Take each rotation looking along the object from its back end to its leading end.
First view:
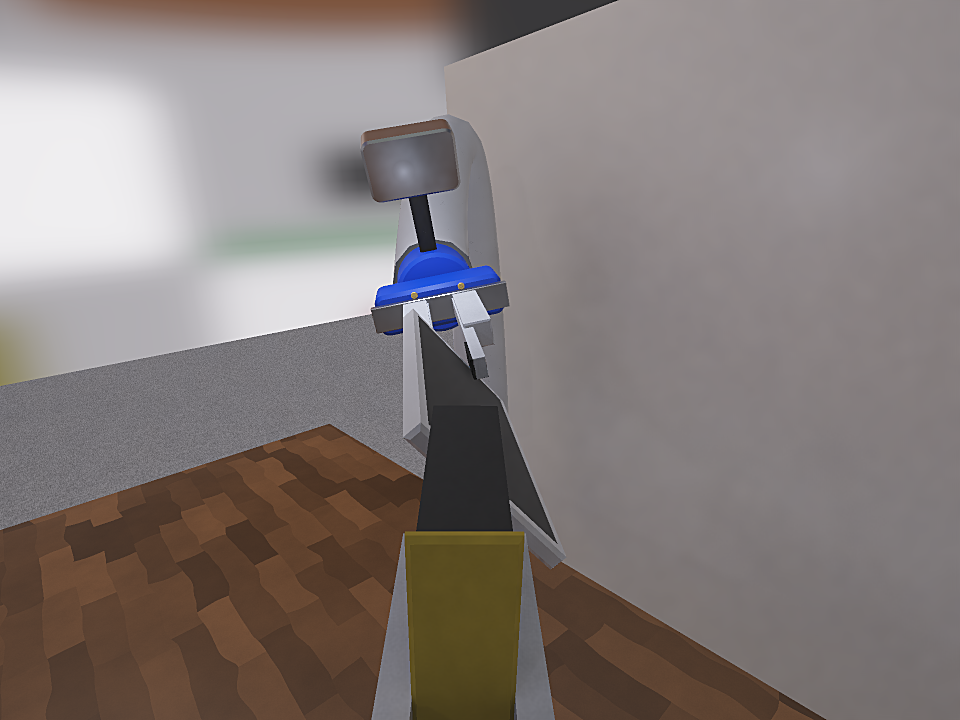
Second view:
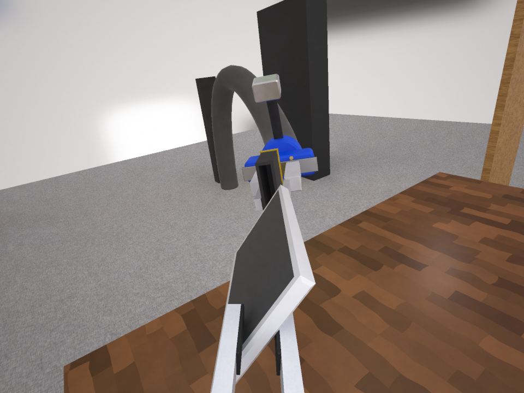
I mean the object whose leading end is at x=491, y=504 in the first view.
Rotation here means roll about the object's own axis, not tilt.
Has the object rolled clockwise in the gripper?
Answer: yes

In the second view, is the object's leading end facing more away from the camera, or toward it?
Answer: away
